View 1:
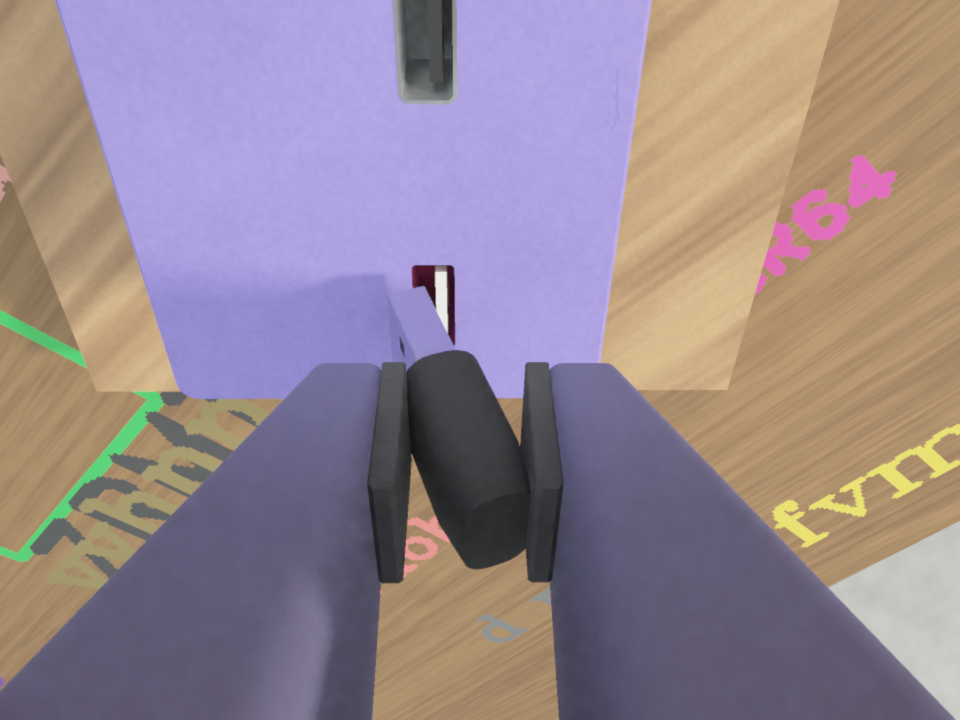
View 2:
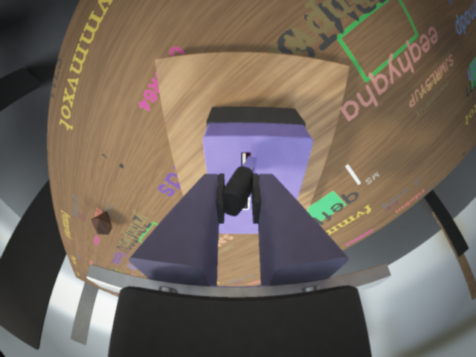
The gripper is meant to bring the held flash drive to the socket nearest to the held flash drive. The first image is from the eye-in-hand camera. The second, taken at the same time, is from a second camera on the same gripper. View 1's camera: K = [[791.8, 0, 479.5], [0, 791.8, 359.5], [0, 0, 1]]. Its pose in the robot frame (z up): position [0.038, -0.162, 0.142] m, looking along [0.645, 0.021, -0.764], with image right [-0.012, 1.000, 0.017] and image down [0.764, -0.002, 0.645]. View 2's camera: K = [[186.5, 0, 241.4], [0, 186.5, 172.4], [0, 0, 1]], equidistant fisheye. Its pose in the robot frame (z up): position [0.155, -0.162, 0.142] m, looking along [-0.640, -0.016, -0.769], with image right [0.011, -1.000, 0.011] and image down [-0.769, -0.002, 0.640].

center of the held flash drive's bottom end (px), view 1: x=407, y=326
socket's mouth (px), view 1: x=434, y=307
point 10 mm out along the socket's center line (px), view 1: x=431, y=359
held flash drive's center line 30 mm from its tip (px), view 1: x=497, y=530
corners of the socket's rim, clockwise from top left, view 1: x=411, y=264, x=454, y=264, x=455, y=347, x=415, y=347
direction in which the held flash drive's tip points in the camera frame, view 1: [-0.35, -0.68, 0.65]
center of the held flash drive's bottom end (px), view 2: x=251, y=166
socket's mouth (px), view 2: x=245, y=162
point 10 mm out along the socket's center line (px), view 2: x=246, y=174
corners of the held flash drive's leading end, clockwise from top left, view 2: x=248, y=155, x=256, y=157, x=255, y=177, x=247, y=175
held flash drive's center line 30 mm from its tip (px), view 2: x=230, y=204
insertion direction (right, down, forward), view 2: [-0.01, -0.64, 0.77]
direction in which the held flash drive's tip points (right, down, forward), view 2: [0.32, -0.53, 0.79]
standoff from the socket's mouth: 4 mm
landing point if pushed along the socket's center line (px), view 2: x=251, y=162
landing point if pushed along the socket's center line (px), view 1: x=409, y=307

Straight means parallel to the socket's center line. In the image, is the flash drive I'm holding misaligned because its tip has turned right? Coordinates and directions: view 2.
Yes

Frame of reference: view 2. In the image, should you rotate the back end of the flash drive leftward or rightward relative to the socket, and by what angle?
Rightward, 19°

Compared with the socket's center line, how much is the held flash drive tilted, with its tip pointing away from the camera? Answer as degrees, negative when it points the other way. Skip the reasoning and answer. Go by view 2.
+8

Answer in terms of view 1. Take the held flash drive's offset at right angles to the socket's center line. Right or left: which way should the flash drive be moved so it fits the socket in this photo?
right

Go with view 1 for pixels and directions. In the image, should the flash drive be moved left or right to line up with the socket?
Right
